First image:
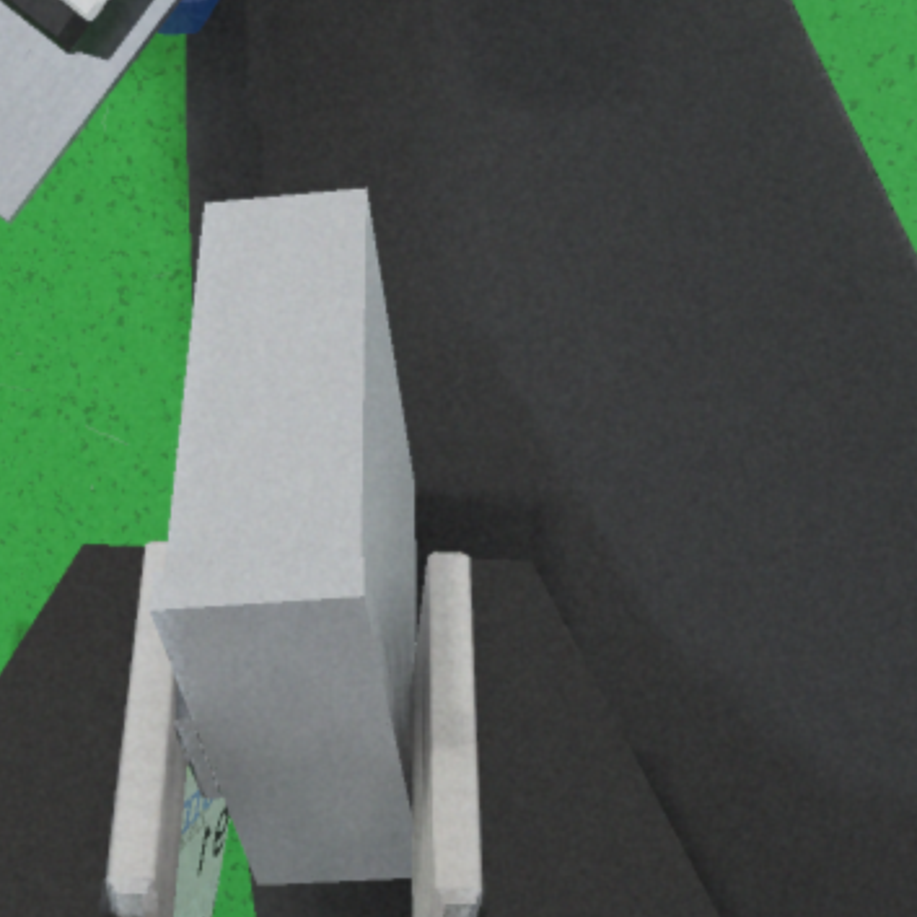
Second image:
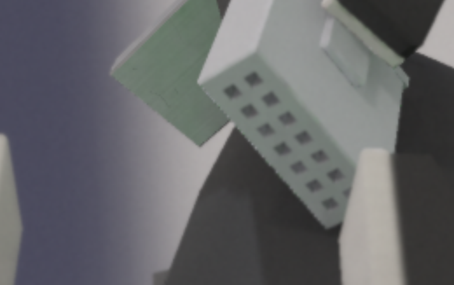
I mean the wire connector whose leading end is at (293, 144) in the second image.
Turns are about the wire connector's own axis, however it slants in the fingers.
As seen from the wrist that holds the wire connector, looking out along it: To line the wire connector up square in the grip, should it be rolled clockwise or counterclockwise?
Clockwise
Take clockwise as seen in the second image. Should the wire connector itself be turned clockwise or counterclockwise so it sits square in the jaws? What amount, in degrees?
10 deg counterclockwise
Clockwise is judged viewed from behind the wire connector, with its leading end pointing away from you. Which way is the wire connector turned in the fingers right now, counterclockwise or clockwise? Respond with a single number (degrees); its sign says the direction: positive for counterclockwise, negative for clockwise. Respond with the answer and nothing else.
10
